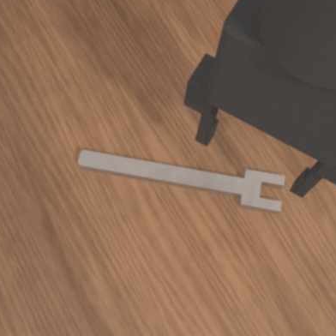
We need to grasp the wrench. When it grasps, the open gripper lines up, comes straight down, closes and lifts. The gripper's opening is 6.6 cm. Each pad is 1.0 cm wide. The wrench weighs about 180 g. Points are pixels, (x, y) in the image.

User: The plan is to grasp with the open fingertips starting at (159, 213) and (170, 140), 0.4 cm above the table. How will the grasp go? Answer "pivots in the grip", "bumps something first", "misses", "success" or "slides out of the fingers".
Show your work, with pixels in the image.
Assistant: Way in: clear.
The fingers overlap it by 0.4 cm from their tips.
Width at the pads: 1.3 cm
Once gripped, the pads press on it head-on.
Weight: about 180 g
Center of mass: (188, 178), 2.0 cm horizontally from the middle of where it's gripped
The pads can hold that.
Answer: success
